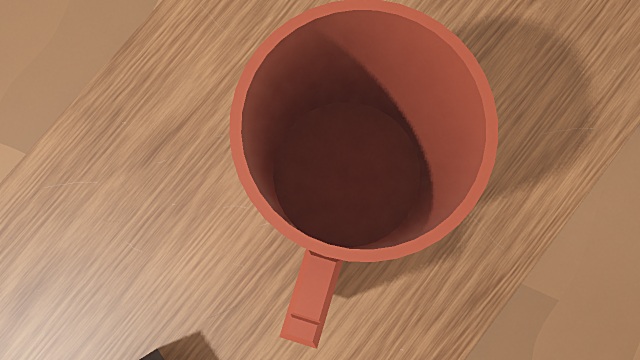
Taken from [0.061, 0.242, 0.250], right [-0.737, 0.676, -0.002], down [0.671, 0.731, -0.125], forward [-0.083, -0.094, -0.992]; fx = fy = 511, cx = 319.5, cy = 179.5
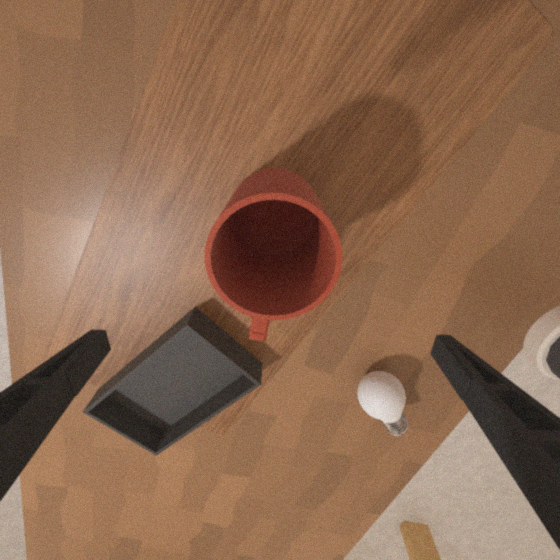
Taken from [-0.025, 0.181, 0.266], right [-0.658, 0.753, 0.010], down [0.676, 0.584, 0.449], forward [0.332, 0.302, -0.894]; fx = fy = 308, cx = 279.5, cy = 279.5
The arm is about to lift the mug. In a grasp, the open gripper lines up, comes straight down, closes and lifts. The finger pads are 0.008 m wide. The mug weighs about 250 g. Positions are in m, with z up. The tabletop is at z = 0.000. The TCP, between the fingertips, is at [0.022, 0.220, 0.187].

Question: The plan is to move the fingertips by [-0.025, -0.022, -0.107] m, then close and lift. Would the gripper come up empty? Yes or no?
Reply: Yes

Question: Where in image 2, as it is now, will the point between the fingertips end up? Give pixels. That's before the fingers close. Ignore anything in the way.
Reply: [273, 180]

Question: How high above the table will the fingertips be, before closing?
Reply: 0.081 m
